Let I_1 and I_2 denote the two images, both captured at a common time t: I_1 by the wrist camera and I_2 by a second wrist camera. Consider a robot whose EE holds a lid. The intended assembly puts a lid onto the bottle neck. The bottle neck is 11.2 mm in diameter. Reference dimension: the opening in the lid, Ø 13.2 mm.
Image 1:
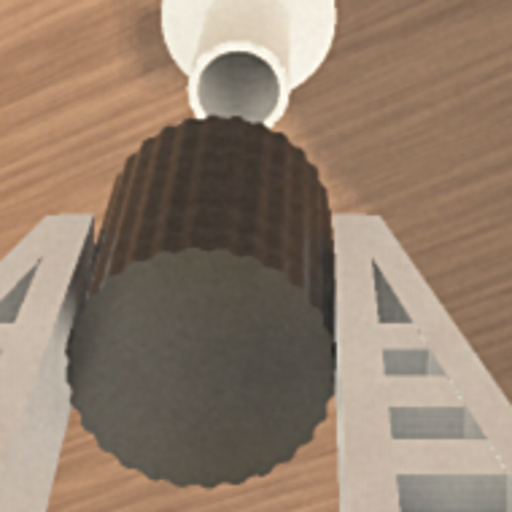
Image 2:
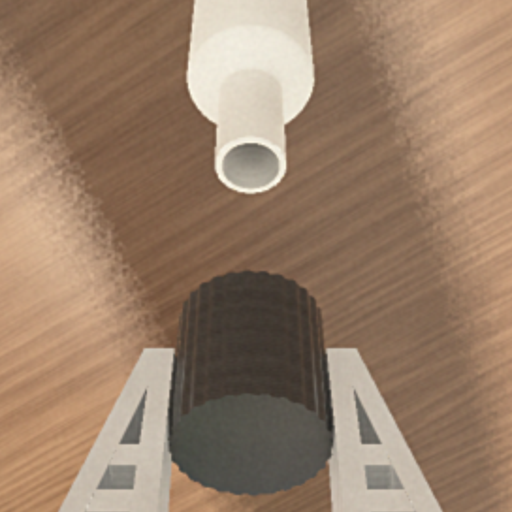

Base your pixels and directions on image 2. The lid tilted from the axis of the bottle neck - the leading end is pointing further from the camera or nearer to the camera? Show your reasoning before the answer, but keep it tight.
If it were straight, the lid would be seen about 49° from end-on
It's seen about 45° from end-on
Its rear end leans 49 - 45 = 4° nearer to the camera, so its leading end points further from the camera
Answer: further
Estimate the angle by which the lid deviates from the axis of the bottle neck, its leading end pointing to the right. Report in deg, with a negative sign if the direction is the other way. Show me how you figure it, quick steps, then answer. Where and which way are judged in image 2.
Leading end at (250, 323)
10 mm back along its center line: (250, 382)
If it were straight, that would be at (250, 385)
The difference has a component of 0.0 px to the left
At about 8.21 px/mm, that's 0.0 / 8.21 = 0.0 mm
Its rear end leans asin(0.0 / 10) = 0° that way
Answer: 0
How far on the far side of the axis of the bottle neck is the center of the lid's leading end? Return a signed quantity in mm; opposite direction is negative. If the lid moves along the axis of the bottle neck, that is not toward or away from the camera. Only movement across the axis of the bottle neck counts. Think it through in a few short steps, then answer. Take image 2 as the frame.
Image 2: leading end at (250, 323), bottle neck at (250, 166)
Image 1: leading end at (219, 217), bottle neck at (238, 90)
Let g be the gap along the axis, d the offset away from image 2's camera, and s the offset to the right in image 2
s ≈ 0.0 mm
In image 2 it looks 20.5 mm out along the axis: 0.62 g + 0.79 d = 20.5
In image 1 it looks 10.5 mm out along the axis: 0.38 g - 0.92 d + 0.13 s = 10.5
Solving: g = 31.2 mm, d = 1.5 mm
Answer: 1.5
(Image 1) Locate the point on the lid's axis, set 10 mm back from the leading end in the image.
(211, 287)
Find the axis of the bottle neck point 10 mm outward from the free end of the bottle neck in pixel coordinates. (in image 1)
(233, 128)
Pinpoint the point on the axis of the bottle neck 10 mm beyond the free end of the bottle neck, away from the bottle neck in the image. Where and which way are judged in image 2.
(250, 208)
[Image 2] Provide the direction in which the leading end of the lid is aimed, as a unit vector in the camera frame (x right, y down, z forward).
[0.00, -0.63, 0.78]
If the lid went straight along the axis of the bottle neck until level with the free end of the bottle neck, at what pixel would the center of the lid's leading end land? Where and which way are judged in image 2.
(250, 173)
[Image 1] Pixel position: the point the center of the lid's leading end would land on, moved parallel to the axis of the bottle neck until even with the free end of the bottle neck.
(238, 78)
